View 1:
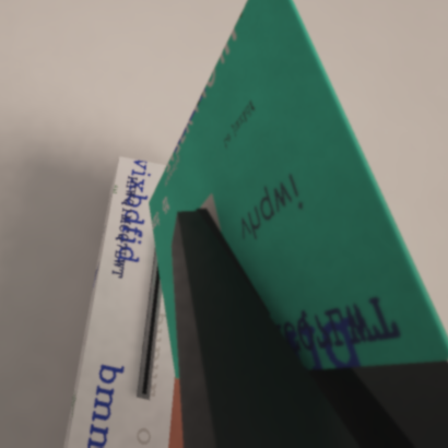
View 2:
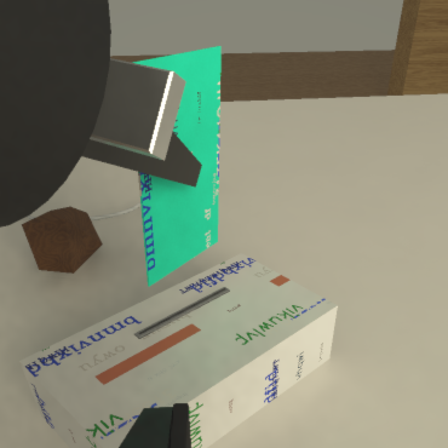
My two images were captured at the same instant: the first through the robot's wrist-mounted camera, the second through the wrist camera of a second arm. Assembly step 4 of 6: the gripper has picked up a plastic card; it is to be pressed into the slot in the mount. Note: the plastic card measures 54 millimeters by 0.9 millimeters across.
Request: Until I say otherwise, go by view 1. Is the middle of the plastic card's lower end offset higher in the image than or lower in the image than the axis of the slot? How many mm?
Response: Higher, 6 mm
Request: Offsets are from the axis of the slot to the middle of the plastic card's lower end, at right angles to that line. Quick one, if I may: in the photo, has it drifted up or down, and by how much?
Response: Up, 6 mm
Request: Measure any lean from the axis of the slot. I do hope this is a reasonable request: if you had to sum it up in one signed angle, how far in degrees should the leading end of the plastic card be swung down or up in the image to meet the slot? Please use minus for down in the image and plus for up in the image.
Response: +3°
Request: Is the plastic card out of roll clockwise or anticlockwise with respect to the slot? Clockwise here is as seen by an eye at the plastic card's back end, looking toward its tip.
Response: Anticlockwise
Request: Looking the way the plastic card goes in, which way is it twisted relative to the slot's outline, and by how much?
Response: Counterclockwise, 15°
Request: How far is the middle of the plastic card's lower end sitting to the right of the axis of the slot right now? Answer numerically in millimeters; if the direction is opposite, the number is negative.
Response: -2
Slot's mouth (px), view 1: [154, 309]
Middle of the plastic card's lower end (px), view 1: [161, 281]
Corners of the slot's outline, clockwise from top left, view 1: [160, 239], [164, 240], [146, 392], [142, 391]
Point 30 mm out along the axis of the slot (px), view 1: [175, 298]
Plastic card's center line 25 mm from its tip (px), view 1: [184, 258]
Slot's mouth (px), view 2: [184, 310]
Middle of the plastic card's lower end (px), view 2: [185, 262]
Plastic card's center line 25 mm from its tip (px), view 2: [184, 212]
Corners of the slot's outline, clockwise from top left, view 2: [139, 332], [223, 288], [225, 289], [141, 333]
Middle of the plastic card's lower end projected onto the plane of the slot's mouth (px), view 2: [189, 303]
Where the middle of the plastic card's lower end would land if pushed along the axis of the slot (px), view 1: [147, 293]
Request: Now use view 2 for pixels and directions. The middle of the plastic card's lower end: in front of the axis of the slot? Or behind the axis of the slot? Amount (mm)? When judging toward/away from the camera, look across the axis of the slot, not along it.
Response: Behind, 6 mm
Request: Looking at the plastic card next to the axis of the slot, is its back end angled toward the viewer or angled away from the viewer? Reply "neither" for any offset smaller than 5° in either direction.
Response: neither
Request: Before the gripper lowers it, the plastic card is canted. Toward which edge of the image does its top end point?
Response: Right
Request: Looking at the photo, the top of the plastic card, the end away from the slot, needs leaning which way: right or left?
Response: left
